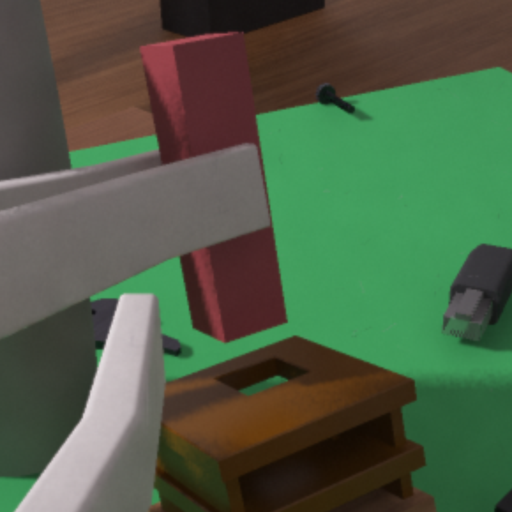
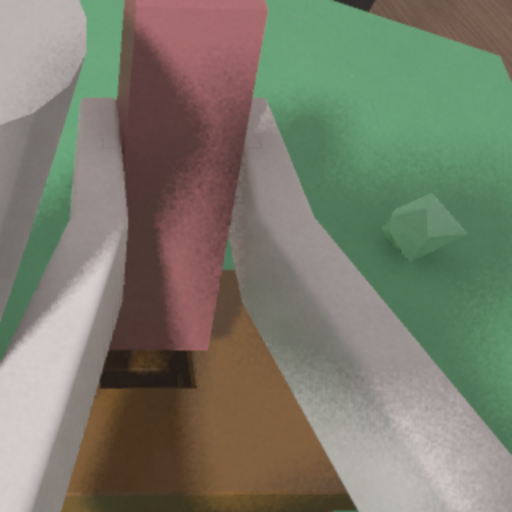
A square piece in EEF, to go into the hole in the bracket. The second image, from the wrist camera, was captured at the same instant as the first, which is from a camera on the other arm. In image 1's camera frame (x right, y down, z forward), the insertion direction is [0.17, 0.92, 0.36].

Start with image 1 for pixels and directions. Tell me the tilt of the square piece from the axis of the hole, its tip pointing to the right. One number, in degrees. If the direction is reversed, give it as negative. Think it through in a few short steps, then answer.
Tip at [239, 325]
50 mm back along its center line: [201, 101]
If it were straight, that would be at [195, 102]
The difference has a component of 6.2 px to the right
At about 4.78 px/mm, that's 6.2 / 4.78 = 1.3 mm
Its tail end leans asin(1.3 / 50) = 1° that way, so its tip points to the left
Answer: -1
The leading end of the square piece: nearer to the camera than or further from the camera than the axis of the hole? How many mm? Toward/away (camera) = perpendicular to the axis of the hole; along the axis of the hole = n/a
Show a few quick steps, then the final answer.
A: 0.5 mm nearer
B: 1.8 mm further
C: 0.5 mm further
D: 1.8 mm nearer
Image 1: tip at [239, 325], hole at [262, 374]
Image 2: tip at [153, 312], hole at [145, 349]
Let g be the gap along the axis, d the offset away from image 1's camera, and s the offset to the right in image 1
s ≈ -2.9 mm
In image 1 it looks 11.9 mm out along the axis: 0.94 g + 0.35 d = 11.9
In image 2 it looks 0.9 mm across the axis (right is positive): -0.96 d + 0.3 s = 0.9
Solving: g = 13.3 mm, d = -1.8 mm
Answer: D
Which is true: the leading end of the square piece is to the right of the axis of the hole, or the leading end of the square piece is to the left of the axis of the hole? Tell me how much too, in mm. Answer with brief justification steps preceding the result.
Tip at [239, 325], hole at [262, 374]
Gap along the axis ≈ 13.5 mm
Pushed straight in, it lands at [250, 379]
Its miss has a component of 12.6 px to the left
Scale that way ≈ 4.31 px/mm
Offset = 12.6 / 4.31 = 2.9 mm
Answer: Left, 2.9 mm
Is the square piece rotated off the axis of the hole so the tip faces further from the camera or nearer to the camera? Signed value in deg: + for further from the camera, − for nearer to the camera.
0
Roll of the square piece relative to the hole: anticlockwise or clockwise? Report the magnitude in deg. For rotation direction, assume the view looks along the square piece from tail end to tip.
0°
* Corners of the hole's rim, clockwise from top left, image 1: [215, 378], [274, 356], [310, 371], [249, 395]
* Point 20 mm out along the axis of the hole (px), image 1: [246, 293]
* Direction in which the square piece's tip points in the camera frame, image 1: [0.14, 0.92, 0.36]
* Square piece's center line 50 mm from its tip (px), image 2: [184, 59]
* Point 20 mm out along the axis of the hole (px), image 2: [152, 270]
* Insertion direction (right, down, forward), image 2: [-0.01, 0.76, 0.65]
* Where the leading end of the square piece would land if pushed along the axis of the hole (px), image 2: [148, 364]
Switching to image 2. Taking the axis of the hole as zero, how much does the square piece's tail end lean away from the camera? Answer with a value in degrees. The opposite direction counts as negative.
1
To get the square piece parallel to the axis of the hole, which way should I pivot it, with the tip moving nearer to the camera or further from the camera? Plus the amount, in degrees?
Further, 1°
